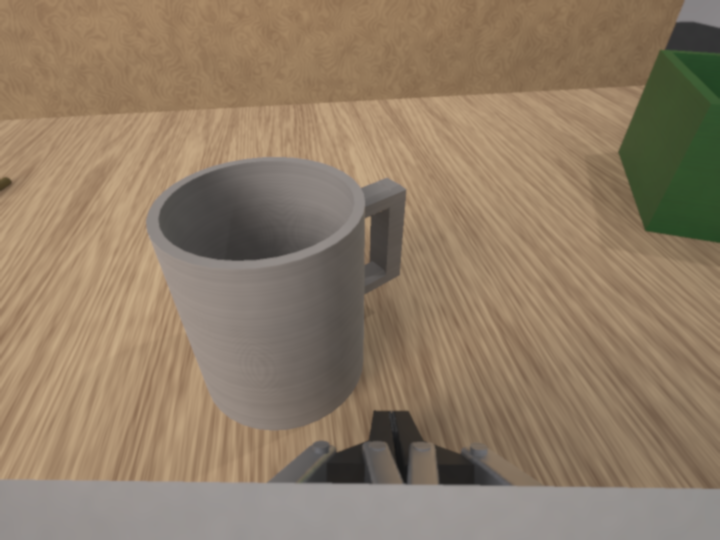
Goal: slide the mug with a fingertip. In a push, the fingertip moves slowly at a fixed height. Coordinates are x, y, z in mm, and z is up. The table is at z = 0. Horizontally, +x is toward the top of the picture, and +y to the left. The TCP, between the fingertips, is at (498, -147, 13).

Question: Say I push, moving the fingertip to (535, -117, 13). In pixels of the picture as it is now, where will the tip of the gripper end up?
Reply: (313, 354)

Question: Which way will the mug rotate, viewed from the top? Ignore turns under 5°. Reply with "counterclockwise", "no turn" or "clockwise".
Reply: no turn
